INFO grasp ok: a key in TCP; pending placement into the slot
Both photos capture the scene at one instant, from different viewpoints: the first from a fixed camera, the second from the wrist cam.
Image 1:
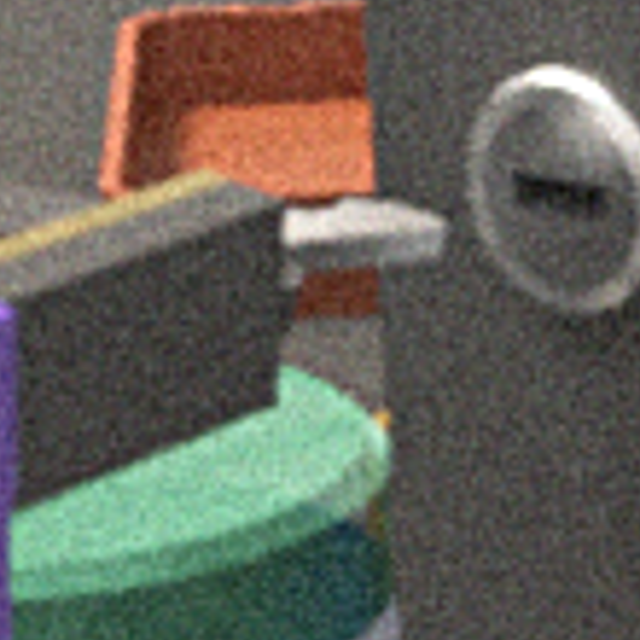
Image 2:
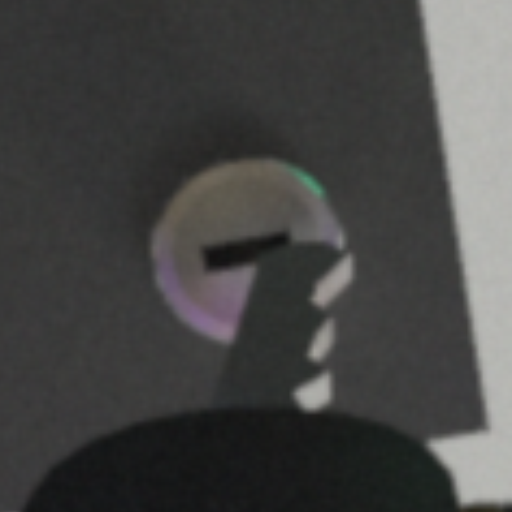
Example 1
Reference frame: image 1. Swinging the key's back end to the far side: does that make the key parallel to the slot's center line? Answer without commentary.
yes

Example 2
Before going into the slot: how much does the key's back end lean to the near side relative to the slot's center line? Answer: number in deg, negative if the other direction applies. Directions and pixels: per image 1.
16

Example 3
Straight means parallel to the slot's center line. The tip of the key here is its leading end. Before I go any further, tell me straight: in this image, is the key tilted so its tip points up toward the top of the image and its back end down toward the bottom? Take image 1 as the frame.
No

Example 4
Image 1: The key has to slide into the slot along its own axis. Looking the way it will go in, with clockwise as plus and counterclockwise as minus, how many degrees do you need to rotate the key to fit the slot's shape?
-7°

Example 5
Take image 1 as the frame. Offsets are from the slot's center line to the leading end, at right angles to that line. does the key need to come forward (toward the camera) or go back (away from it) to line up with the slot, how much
forward, 5 mm

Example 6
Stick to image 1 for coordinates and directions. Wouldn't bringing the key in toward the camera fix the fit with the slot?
Yes
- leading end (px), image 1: (411, 225)
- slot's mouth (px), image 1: (561, 197)
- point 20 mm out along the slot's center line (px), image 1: (380, 267)
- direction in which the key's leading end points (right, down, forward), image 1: [0.38, -0.14, 0.92]
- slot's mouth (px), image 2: (247, 252)
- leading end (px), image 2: (311, 252)
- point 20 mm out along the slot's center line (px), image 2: (253, 285)
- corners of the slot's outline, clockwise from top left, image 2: (199, 246), (290, 229), (295, 257), (205, 274)
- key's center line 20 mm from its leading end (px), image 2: (284, 354)
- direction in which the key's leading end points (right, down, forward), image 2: [0.17, -0.46, 0.87]
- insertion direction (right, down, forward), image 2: [0.02, -0.21, 0.98]
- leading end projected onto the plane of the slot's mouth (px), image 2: (304, 237)
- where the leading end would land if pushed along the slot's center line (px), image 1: (501, 190)
